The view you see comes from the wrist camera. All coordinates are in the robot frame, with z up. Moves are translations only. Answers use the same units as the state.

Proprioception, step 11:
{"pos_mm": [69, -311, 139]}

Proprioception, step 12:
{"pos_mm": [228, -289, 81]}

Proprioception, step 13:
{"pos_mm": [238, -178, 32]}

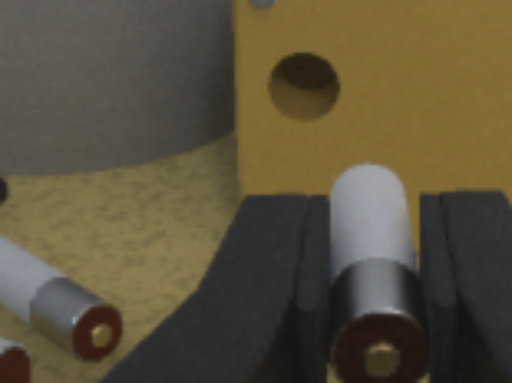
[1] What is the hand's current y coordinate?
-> -178

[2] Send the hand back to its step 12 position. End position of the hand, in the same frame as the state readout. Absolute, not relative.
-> [228, -289, 81]
